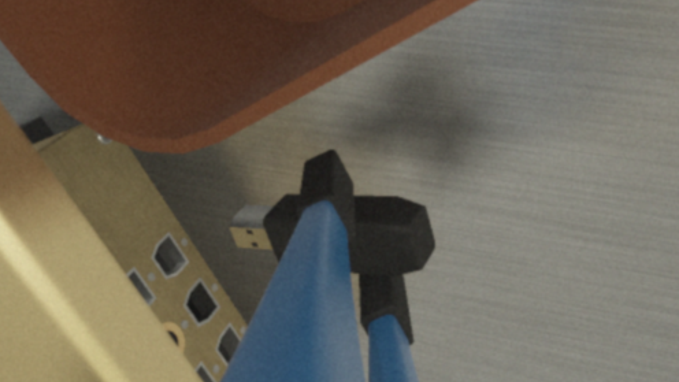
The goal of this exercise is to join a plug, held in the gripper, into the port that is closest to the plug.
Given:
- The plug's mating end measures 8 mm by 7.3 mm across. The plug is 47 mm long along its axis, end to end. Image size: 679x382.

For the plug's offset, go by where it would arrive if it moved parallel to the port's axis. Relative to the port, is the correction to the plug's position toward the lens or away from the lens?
Away from the lens

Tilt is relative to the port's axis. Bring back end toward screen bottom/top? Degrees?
Toward screen top, 14°

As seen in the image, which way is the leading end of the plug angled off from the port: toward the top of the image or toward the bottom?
top

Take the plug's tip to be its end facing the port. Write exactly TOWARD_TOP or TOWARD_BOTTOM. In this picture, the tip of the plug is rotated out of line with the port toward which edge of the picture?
TOWARD_TOP

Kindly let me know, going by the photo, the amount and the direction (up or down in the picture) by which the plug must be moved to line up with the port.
Down, 2.6 mm

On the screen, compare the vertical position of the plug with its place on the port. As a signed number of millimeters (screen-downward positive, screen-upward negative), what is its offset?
-2.6 mm
